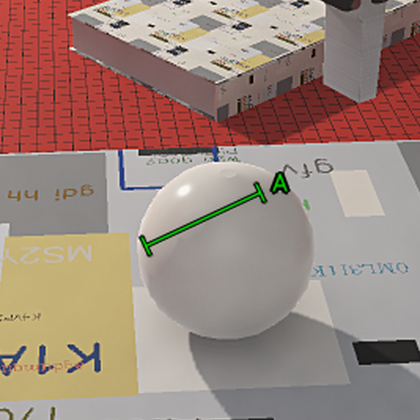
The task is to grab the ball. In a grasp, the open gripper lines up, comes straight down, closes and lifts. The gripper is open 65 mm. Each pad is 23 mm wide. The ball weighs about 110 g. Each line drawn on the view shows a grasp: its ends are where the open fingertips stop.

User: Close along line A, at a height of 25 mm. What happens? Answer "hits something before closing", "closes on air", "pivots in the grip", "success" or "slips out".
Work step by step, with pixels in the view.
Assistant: Open fingertips: (145, 245) and (260, 192)
Way in: a finger hits the ball at (161, 191).
Answer: hits something before closing
